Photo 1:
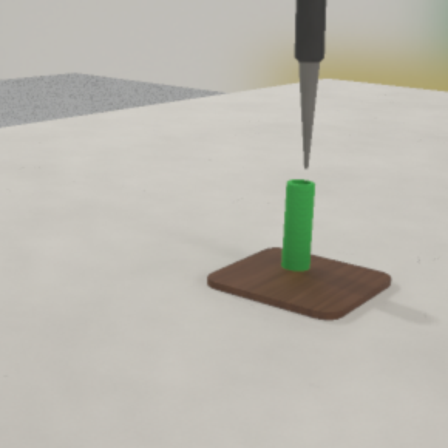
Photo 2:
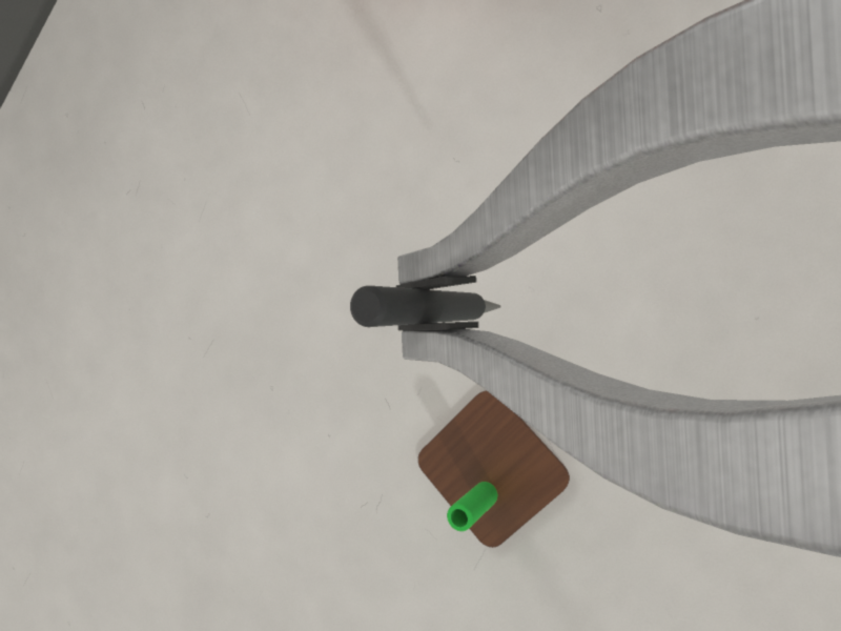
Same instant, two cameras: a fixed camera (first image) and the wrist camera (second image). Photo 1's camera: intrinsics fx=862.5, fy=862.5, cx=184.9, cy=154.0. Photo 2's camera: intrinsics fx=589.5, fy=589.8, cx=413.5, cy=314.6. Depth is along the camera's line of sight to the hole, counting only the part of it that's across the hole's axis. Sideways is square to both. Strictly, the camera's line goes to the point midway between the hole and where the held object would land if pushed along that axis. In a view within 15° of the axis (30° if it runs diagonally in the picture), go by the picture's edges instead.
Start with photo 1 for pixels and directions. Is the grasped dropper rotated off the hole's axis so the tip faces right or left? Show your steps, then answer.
Tip at (306, 169)
30 mm back along its center line: (309, 57)
If it were straight, that would be at (313, 57)
The difference has a component of 4.0 px left
At about 3.84 px/mm, that's 4.0 / 3.84 = 1.0 mm
Its tail end leans asin(1.0 / 30) = 2° that way, so its tip points right
Final answer: Right
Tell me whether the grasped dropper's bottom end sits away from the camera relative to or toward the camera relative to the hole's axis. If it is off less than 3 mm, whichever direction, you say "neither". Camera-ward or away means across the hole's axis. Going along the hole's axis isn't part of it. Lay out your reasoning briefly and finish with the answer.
Photo 1: tip at (306, 169), hole at (301, 182)
Photo 2: tip at (499, 306), hole at (459, 518)
Let g be the gap along the axis, d the offset away from photo 1's camera, and s the offset to the right in photo 1
s ≈ 1.3 mm
In photo 1 it looks 3.7 mm out along the axis: 0.97 g + 0.23 d = 3.7
In photo 2 it looks -54.8 mm out along the axis: 0.48 g + 0.78 d + 0.41 s = -54.8
Solving: g = 24.2 mm, d = -85.8 mm
Final answer: Toward
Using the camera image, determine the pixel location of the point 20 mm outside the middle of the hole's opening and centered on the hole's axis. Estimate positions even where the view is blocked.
(304, 129)
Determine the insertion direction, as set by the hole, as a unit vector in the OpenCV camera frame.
[-0.04, 0.98, 0.20]
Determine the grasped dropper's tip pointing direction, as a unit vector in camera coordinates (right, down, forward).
[0.00, 0.98, 0.21]
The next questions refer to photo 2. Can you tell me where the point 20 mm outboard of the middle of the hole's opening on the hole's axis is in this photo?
(439, 536)
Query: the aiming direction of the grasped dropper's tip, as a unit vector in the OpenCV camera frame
[0.39, -0.01, 0.92]
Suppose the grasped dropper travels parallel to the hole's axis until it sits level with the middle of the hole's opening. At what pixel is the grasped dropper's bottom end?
(518, 306)
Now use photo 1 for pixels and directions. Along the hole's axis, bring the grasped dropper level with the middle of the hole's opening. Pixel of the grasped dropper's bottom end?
(300, 253)
